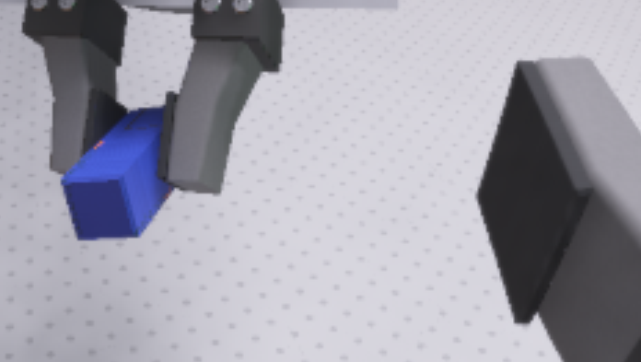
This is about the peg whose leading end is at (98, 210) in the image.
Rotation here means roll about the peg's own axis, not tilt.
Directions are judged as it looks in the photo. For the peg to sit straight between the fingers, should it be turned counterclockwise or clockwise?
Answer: Clockwise
